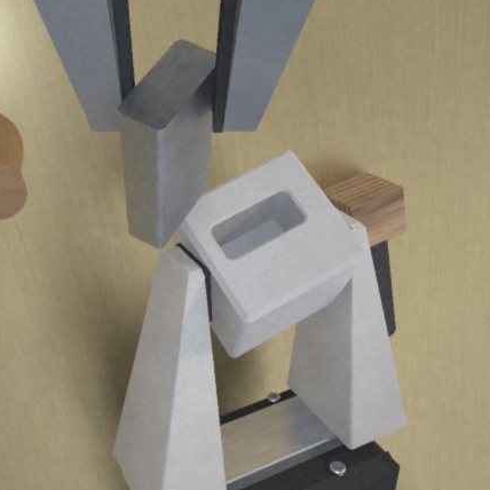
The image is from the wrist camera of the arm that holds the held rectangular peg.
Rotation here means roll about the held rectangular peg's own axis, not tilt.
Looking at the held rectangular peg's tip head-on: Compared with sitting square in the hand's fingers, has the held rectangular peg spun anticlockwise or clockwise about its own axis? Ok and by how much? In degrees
Anticlockwise, 31 degrees
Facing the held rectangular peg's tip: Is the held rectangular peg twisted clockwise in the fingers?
No
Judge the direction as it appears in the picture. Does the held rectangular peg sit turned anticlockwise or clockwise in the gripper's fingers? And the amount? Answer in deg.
Clockwise, 31 degrees
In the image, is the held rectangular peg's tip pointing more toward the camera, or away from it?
Away
